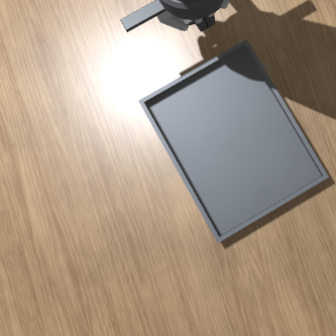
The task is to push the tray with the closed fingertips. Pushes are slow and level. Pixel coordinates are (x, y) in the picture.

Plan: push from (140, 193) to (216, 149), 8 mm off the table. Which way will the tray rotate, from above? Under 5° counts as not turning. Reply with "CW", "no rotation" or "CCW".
no rotation

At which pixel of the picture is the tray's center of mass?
(233, 139)
